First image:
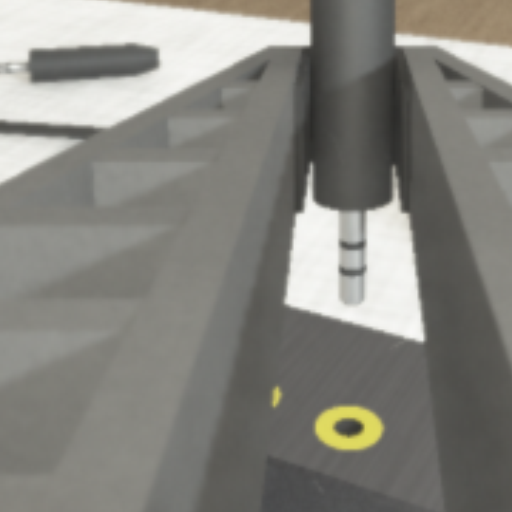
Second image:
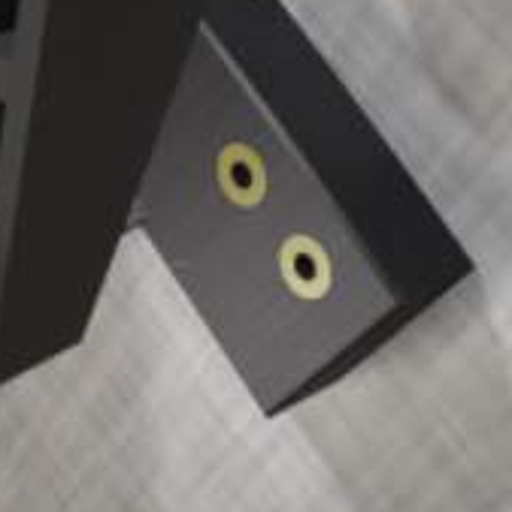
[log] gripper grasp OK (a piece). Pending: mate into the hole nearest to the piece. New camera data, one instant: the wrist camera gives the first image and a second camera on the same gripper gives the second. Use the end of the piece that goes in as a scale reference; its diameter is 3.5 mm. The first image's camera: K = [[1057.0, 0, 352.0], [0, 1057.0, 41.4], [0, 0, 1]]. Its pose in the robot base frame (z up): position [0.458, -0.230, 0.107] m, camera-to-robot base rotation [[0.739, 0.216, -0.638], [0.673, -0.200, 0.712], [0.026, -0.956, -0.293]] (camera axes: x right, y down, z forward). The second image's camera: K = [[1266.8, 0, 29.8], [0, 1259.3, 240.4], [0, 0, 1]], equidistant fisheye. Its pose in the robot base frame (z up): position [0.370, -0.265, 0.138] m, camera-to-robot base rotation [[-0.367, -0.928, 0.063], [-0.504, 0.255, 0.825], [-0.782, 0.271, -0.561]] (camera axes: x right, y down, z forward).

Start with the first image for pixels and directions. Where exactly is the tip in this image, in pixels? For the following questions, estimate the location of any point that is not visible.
(352, 301)

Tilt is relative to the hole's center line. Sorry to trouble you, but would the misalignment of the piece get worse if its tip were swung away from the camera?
No

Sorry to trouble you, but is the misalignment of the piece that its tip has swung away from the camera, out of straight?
No

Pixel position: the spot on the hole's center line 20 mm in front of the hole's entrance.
(352, 294)

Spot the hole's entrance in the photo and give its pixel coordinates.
(348, 427)

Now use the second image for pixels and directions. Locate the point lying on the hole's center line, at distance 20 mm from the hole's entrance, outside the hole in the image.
(134, 212)

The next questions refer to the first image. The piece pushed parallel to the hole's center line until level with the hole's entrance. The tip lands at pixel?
(348, 427)

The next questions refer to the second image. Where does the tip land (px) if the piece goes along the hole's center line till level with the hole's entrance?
(241, 175)

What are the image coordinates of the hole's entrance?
(241, 175)

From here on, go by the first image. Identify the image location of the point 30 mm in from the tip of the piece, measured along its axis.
(352, 72)

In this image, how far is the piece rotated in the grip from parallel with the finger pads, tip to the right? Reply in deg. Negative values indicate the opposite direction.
0

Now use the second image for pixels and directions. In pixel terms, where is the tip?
(140, 211)

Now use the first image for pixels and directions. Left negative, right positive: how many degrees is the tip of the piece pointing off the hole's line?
2°

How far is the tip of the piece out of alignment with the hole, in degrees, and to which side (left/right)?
2 degrees, right

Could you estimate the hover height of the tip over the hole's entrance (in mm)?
18.8 mm
